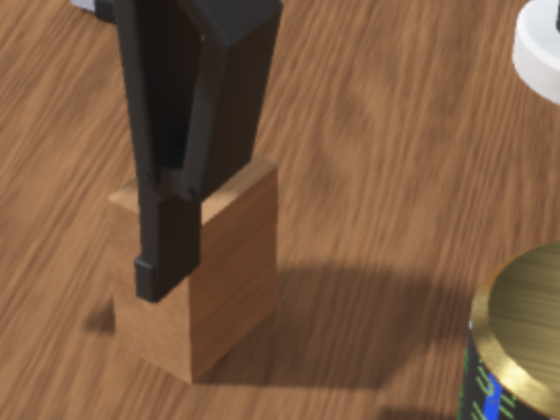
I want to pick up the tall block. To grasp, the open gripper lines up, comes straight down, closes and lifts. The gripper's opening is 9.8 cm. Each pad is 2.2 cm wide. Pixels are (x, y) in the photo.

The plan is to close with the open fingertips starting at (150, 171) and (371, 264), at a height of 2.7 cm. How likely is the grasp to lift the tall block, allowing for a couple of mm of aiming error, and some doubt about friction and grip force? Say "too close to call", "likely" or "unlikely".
unlikely
